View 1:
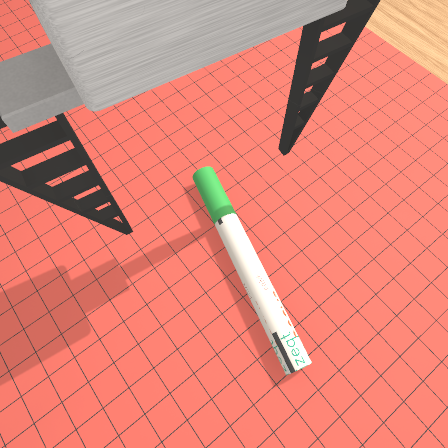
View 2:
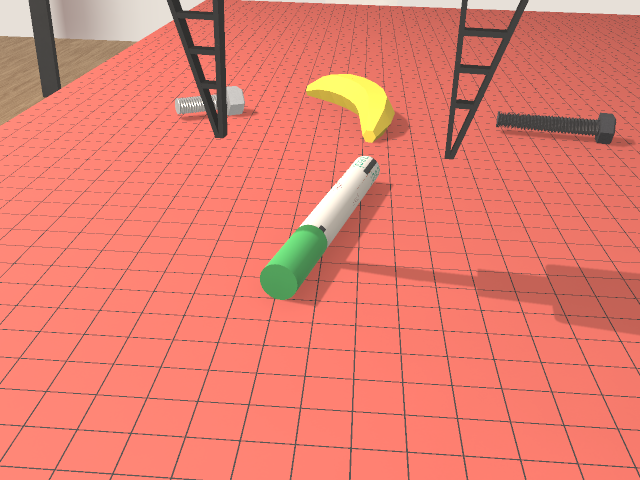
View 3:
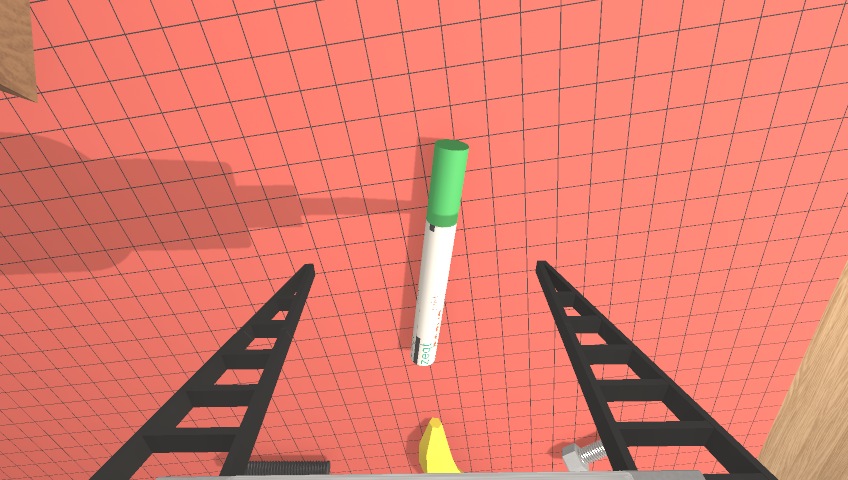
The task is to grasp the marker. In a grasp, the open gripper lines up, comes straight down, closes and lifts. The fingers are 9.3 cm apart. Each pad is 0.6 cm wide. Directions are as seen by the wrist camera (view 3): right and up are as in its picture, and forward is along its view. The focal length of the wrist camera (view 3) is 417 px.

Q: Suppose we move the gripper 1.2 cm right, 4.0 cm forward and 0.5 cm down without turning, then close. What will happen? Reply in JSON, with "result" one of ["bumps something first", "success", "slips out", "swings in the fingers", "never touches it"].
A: {"result": "never touches it"}
